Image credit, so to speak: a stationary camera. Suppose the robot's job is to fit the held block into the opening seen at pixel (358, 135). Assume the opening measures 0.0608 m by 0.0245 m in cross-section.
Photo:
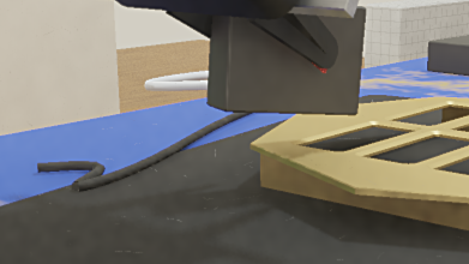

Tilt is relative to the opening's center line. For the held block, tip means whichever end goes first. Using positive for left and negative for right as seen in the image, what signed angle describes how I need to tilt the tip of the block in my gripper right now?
-4°
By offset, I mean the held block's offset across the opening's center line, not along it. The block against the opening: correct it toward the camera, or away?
away
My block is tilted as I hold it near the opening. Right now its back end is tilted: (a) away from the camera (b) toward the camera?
a
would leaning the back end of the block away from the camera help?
no
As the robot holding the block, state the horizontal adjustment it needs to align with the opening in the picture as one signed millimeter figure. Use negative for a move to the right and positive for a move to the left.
-31.8 mm
